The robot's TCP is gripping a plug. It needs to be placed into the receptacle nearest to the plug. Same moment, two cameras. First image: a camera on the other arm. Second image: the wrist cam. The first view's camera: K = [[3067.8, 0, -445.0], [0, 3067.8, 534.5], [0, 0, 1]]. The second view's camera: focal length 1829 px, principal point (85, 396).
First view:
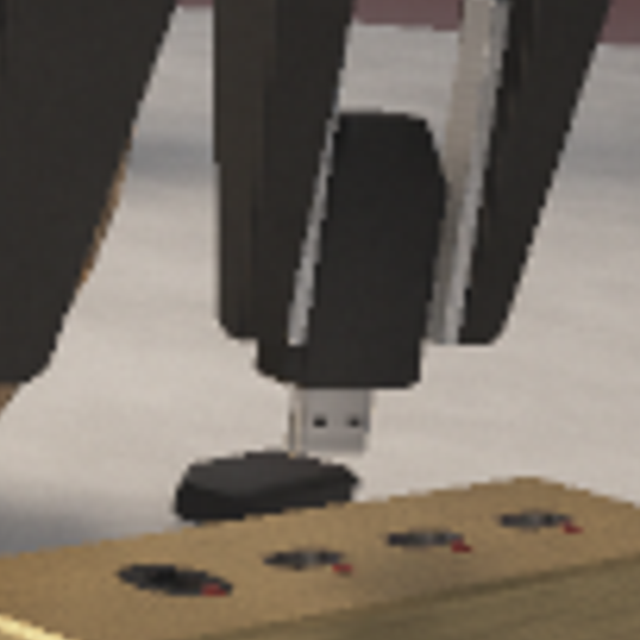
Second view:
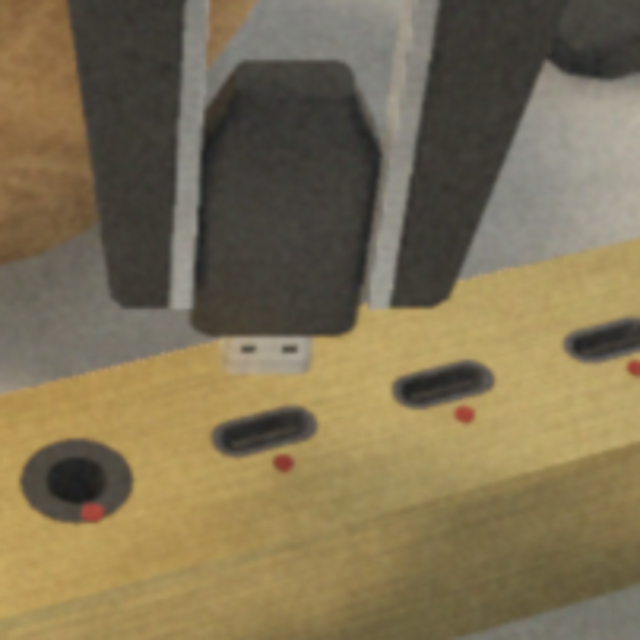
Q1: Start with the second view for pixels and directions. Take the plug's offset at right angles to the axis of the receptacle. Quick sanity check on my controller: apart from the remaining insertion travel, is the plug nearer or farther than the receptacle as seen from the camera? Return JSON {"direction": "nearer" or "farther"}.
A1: {"direction": "nearer"}
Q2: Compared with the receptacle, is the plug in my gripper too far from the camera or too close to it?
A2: It's too close to the camera.
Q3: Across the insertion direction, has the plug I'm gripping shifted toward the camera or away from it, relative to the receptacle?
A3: It has shifted toward the camera.
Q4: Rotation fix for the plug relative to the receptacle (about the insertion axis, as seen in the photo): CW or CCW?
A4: CCW
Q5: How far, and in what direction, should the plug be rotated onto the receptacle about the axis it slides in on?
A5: 19.3 degrees counterclockwise
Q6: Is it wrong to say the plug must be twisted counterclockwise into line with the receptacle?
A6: No
